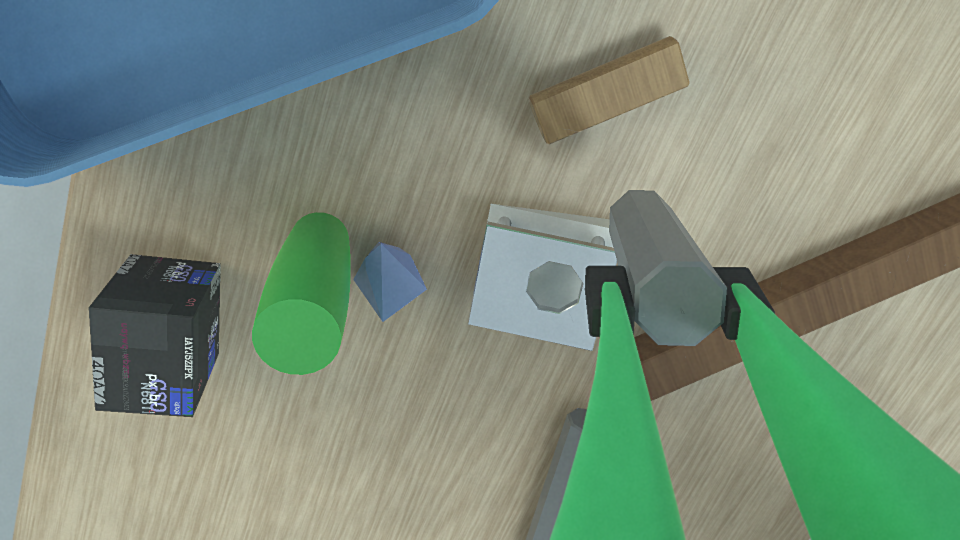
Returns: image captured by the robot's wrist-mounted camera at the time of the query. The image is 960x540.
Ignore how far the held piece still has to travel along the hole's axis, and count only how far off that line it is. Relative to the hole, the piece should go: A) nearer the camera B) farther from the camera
B

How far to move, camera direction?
29.3 mm away from the camera.
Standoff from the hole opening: 18.5 mm
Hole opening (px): (554, 287)
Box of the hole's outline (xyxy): [526, 262, 581, 312]
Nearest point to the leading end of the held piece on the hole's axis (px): (552, 311)
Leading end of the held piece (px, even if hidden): (639, 219)
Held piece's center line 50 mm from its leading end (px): (661, 265)

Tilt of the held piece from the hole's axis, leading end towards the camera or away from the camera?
Away
